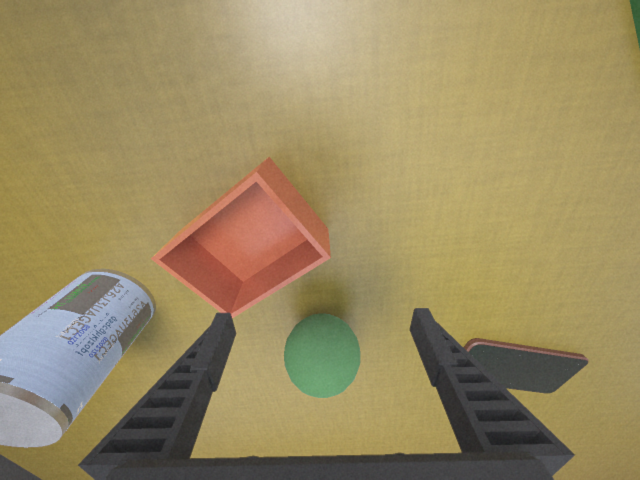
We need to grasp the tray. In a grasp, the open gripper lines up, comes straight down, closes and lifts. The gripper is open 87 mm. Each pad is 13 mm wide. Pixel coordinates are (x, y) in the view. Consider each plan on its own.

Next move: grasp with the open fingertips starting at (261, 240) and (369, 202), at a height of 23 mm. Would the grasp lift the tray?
Yes

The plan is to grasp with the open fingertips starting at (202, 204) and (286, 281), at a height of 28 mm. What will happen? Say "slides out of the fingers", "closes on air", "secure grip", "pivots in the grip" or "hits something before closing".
secure grip

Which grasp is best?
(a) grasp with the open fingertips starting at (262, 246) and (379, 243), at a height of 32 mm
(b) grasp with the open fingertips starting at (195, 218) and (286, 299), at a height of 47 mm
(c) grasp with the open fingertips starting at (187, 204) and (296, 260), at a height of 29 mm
(a)
